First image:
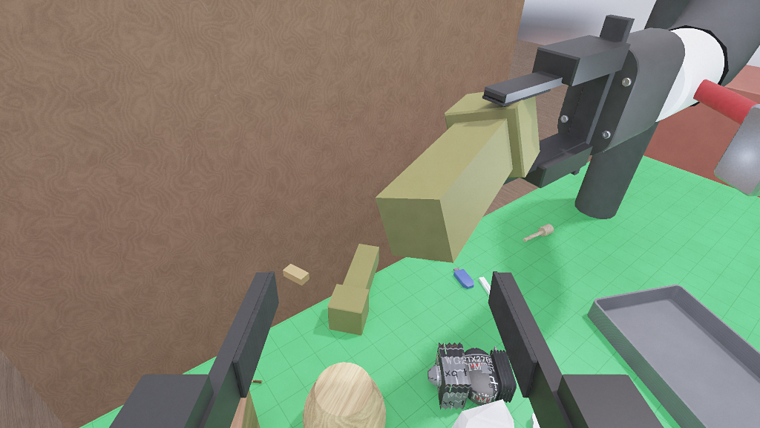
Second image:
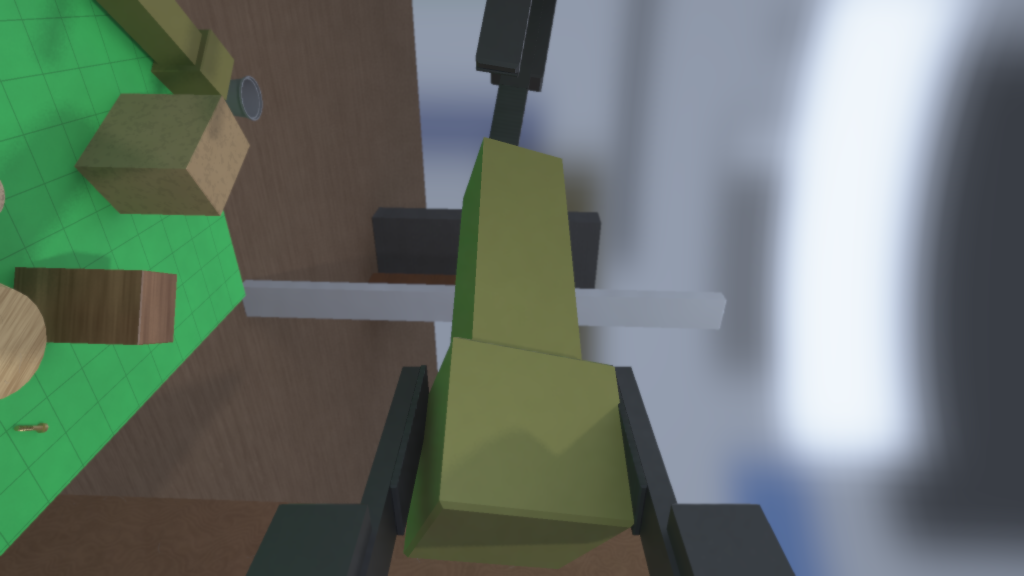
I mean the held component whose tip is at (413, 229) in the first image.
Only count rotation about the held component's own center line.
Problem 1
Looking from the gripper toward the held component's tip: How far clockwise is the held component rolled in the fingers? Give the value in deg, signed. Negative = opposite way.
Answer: 18

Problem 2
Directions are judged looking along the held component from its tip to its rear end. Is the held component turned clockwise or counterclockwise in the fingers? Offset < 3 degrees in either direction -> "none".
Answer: Counterclockwise

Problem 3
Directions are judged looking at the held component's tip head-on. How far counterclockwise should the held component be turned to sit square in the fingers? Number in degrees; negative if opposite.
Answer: -18

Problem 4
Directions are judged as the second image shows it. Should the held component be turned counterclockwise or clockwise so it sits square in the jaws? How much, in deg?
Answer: Counterclockwise, 18 degrees
